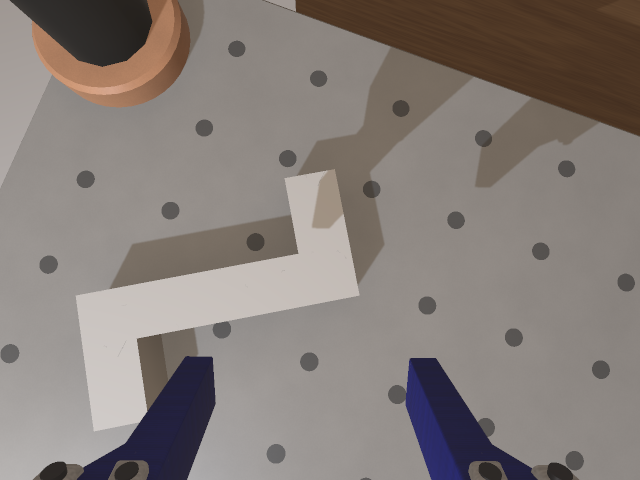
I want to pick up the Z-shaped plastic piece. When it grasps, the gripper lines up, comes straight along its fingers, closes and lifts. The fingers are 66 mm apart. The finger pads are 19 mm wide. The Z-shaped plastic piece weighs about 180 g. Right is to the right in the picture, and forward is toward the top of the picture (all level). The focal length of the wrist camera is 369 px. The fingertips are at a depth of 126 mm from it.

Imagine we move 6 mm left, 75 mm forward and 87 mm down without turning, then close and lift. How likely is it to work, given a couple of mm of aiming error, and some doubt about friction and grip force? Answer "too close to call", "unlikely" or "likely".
likely
